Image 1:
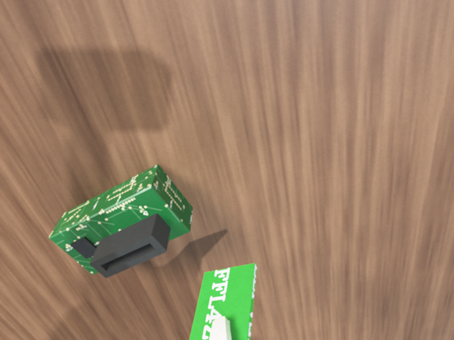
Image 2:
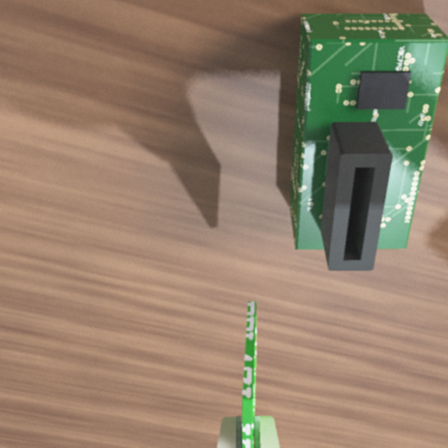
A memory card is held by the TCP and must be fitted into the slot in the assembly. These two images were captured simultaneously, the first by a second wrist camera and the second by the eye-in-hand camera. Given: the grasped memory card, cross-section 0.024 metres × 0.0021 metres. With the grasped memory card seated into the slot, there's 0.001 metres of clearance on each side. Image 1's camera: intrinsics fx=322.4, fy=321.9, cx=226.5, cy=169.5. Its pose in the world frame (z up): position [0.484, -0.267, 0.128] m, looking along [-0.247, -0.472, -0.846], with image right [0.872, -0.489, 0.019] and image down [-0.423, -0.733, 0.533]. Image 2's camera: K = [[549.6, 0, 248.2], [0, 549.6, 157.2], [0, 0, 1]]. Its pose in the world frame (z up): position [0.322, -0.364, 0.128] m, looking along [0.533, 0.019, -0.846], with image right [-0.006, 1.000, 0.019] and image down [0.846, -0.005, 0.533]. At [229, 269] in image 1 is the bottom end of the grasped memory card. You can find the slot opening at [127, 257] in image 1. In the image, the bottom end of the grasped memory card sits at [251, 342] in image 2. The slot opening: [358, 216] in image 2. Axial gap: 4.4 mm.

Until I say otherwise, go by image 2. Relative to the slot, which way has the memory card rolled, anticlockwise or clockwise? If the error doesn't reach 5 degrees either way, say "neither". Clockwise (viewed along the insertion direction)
neither
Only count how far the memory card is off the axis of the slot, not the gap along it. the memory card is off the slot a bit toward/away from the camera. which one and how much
away, 31.9 mm
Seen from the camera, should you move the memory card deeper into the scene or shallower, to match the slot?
Shallower
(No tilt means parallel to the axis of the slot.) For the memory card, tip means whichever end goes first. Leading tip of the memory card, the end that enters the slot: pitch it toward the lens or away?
Toward the lens
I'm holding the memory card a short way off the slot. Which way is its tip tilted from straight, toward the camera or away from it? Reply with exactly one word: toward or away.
away
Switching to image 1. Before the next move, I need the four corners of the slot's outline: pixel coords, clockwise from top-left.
[100, 265], [149, 243], [156, 249], [106, 271]
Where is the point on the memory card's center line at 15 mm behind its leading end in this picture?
[224, 303]
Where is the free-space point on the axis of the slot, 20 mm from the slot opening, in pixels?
[114, 299]
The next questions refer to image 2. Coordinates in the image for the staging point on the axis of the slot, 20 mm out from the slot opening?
[377, 281]
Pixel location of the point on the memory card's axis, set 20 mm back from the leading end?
[249, 402]
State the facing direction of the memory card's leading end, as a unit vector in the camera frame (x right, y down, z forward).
[0.03, -0.33, 0.94]
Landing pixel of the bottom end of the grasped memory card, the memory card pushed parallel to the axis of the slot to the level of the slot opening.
[251, 328]
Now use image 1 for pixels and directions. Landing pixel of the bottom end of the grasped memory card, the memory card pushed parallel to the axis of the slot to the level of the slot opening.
[229, 260]
